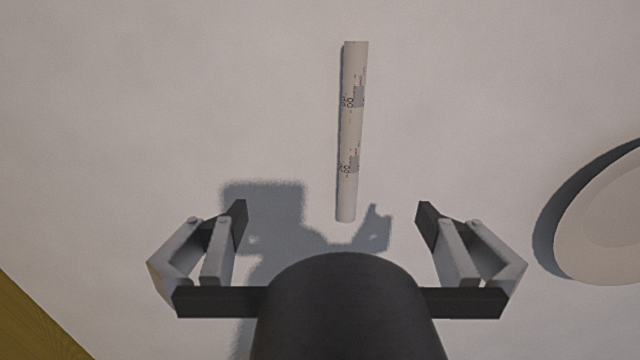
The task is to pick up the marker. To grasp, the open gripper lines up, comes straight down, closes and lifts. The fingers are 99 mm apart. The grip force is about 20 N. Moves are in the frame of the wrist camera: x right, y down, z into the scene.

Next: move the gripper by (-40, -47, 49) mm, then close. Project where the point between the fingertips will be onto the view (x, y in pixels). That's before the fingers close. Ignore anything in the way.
(277, 142)

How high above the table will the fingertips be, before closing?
7 mm

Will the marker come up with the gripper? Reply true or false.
false
